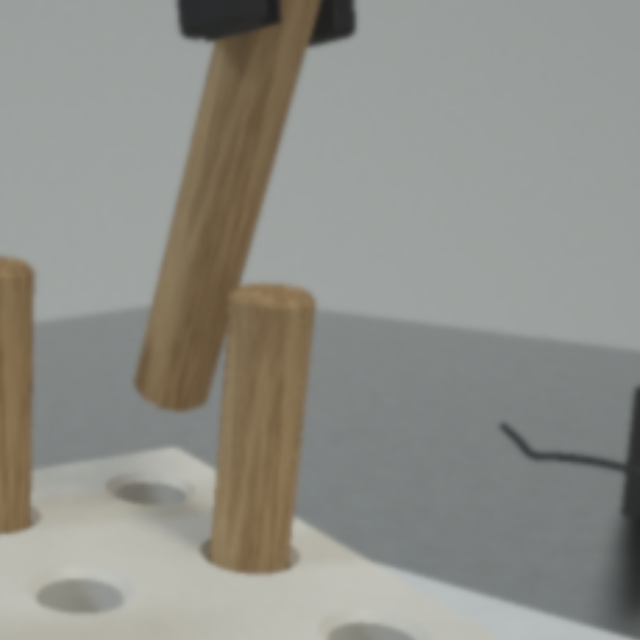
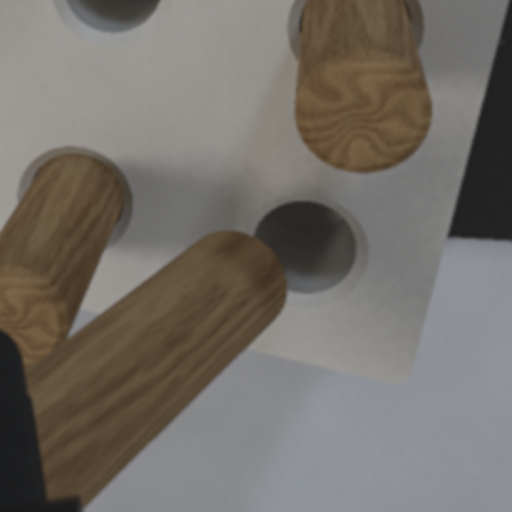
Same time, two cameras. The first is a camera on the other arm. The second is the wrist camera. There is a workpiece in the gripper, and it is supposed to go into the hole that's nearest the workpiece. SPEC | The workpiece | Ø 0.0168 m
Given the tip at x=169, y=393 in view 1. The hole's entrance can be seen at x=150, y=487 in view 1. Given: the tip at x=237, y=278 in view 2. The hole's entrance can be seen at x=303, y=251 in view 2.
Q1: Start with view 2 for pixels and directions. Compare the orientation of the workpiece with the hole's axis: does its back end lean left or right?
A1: Left

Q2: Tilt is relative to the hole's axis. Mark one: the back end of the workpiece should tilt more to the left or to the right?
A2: right

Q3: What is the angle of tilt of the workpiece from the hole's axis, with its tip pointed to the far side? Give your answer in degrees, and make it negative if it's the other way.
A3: 1

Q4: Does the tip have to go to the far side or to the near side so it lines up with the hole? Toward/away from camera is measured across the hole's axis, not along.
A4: Far side

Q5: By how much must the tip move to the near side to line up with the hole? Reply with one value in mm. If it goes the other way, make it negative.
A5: -3.9
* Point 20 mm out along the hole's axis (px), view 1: x=154, y=407
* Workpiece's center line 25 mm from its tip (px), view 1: x=196, y=292
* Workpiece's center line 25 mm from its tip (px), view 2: x=176, y=331
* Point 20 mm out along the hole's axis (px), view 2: x=301, y=294
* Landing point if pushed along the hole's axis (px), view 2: x=246, y=223
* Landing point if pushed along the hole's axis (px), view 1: x=163, y=505

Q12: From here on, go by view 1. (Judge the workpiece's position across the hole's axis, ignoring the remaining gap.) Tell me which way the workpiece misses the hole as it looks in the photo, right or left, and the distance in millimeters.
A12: Right, 3.2 millimeters

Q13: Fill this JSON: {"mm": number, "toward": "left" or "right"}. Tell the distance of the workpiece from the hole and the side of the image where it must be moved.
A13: {"mm": 3.2, "toward": "left"}
